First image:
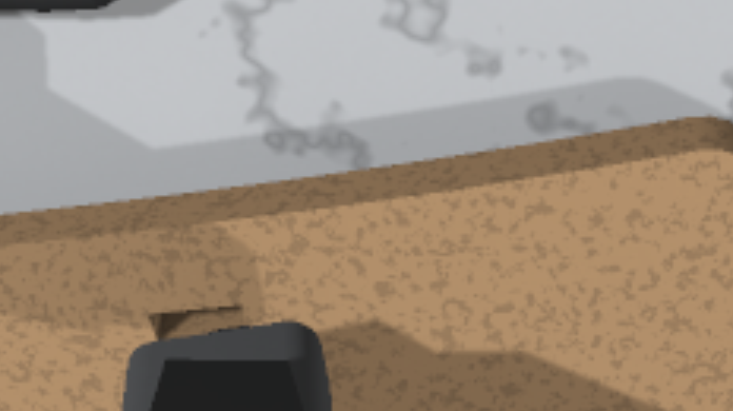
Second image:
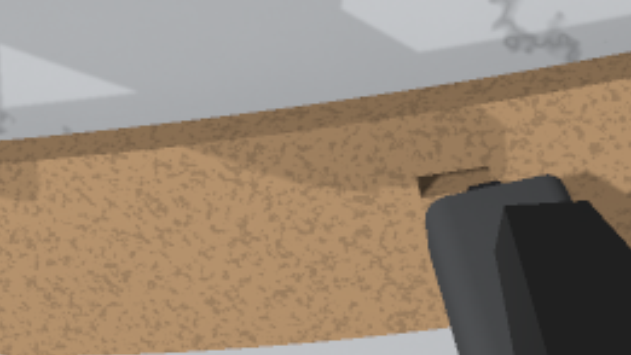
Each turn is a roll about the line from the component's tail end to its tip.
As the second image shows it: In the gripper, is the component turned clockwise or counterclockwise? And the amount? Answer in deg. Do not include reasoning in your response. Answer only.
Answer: 13° counterclockwise
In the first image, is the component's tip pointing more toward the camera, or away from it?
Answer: Away
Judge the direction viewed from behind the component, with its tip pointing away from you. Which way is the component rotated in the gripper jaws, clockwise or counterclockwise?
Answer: Counterclockwise
